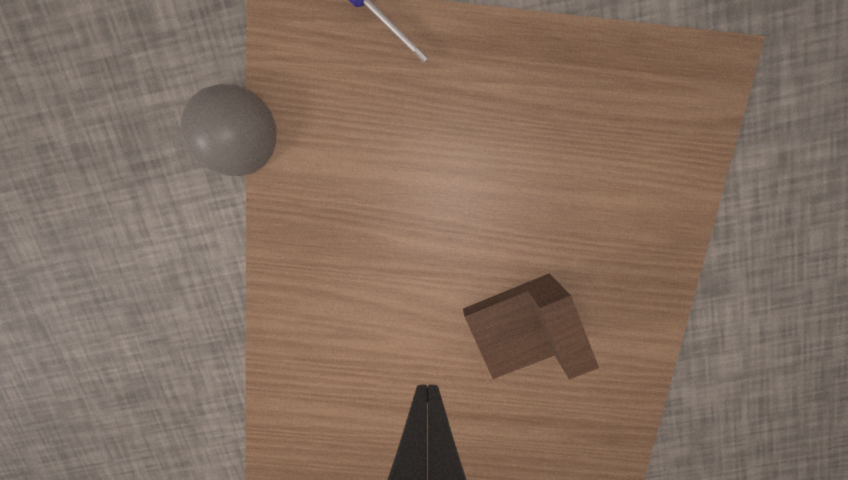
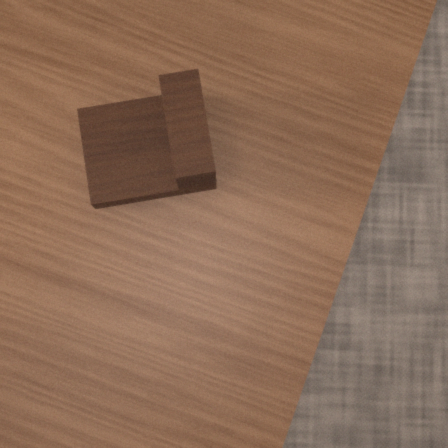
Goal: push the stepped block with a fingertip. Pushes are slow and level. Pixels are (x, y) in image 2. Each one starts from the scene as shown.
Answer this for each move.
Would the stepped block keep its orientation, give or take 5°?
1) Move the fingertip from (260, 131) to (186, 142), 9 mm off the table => Yes
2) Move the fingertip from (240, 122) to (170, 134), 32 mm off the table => Yes
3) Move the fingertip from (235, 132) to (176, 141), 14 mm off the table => Yes
